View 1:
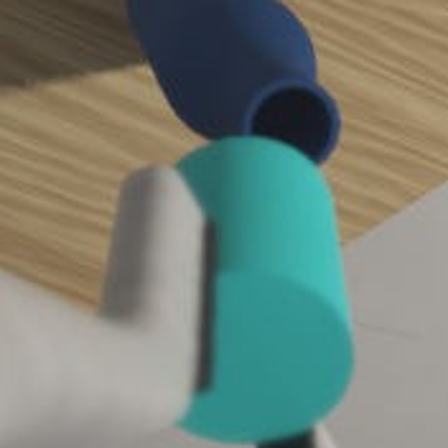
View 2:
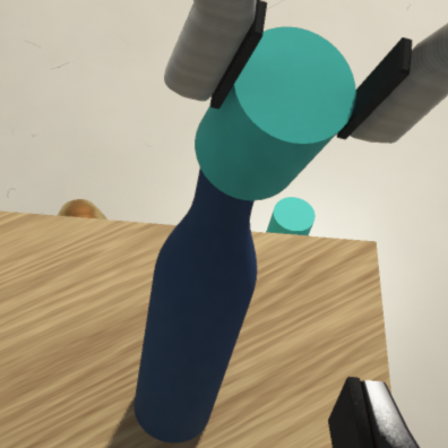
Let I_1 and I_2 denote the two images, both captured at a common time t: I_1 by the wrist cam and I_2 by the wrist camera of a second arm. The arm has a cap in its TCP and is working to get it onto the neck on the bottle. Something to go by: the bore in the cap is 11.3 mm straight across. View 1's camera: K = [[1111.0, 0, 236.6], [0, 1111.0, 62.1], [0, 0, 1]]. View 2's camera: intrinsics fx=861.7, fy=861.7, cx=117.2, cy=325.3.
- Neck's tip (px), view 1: (291, 127)
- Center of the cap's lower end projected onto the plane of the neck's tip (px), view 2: (232, 206)
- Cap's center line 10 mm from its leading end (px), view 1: (244, 281)

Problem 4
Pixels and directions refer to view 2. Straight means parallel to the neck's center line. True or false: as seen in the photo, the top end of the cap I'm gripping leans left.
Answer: False
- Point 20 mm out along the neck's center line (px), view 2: (254, 77)

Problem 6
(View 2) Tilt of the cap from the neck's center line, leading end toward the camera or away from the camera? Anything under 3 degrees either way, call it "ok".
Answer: Away

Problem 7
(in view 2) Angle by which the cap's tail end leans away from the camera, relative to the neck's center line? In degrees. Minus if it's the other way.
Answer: -14
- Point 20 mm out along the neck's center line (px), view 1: (341, 183)

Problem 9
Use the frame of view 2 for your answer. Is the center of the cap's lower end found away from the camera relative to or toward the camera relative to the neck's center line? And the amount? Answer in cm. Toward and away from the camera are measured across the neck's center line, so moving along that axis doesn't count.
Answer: 0.84 cm toward

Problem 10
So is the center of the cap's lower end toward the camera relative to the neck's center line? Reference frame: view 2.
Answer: Yes
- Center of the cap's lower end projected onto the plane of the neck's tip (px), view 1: (220, 171)
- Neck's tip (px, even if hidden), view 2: (232, 165)
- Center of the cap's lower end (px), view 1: (243, 214)
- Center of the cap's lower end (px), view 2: (247, 150)
